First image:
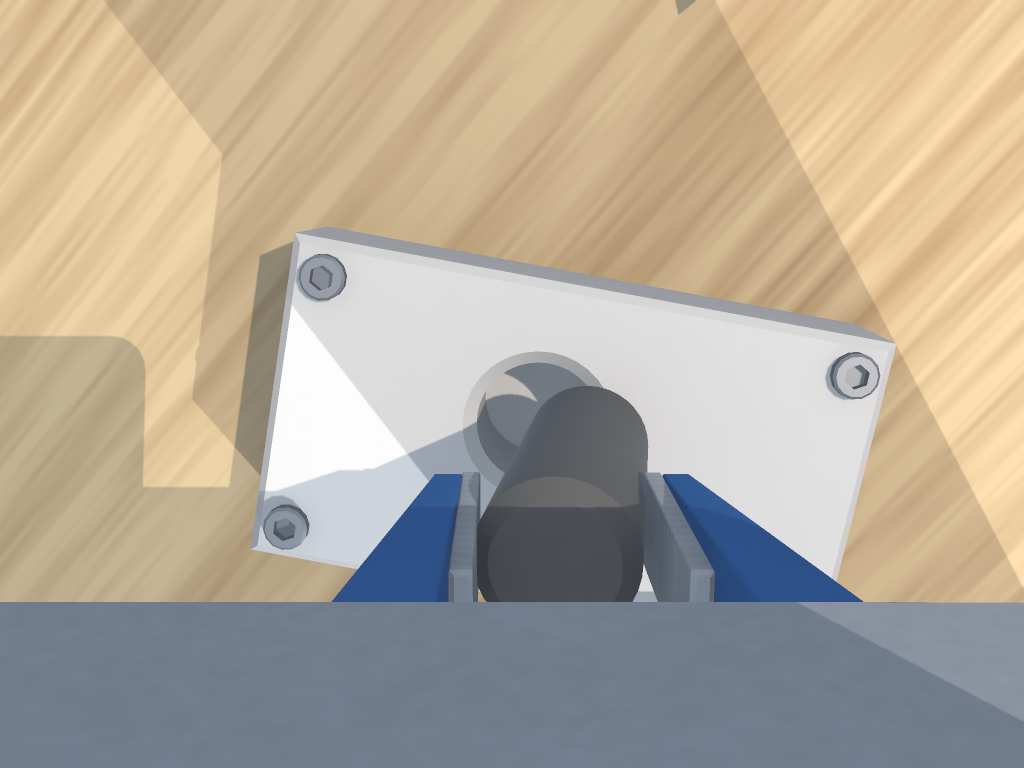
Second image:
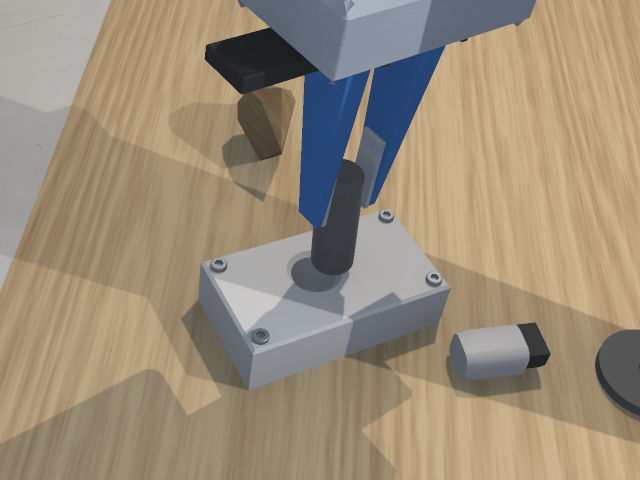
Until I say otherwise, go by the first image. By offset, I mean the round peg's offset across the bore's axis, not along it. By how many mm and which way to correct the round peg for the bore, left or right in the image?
7.5 mm left
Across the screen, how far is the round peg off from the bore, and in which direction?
7.5 mm to the right
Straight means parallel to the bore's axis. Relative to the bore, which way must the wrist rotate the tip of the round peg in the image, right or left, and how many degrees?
Left, 5 degrees
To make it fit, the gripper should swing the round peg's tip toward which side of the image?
Left
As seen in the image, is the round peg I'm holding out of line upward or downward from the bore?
downward
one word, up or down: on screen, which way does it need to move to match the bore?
up
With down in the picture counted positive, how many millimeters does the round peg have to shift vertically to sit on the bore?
-1.6 mm
